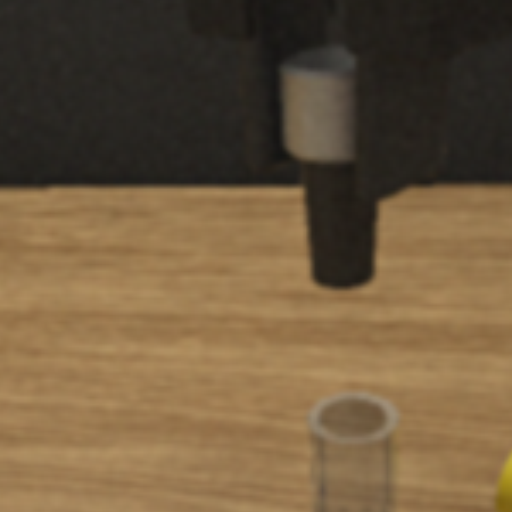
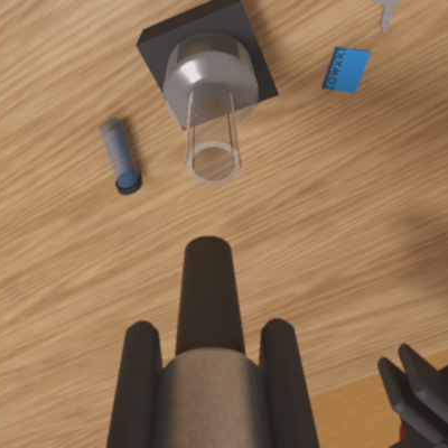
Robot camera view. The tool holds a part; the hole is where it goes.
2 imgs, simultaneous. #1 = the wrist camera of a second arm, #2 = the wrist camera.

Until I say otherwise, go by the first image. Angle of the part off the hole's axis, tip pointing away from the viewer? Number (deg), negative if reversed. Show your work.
If it were straight, the part would be seen about 64° from end-on
It's seen about 64° from end-on
Its tail end leans 64 - 64 = 0°
=> 0

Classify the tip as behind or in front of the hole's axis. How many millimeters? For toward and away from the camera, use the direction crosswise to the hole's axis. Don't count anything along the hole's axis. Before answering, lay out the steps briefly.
The first image: tip at (342, 275), hole at (353, 417)
The second image: tip at (208, 252), hole at (213, 164)
Let g be the gap along the axis, d the offset away from the first image's camera, and s the offset to the right in the first image
s ≈ -1.9 mm
In the first image it looks 31.7 mm out along the axis: 0.82 g + 0.57 d = 31.7
In the second image it looks 24.8 mm out along the axis: 0.66 g - 0.57 d - 0.48 s = 24.8
Solving: g = 37.6 mm, d = 1.6 mm
=> behind, 1.6 mm
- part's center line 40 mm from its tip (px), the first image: (340, 90)
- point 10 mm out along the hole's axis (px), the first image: (352, 383)
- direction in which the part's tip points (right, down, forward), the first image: [0.08, 0.82, 0.57]
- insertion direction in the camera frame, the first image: [0.08, 0.82, 0.56]
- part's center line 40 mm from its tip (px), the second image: (212, 443)
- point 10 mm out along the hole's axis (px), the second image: (214, 183)
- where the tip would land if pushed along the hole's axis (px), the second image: (206, 164)
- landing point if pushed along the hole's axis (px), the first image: (345, 413)

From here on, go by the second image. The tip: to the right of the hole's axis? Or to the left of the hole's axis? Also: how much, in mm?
left, 2.6 mm
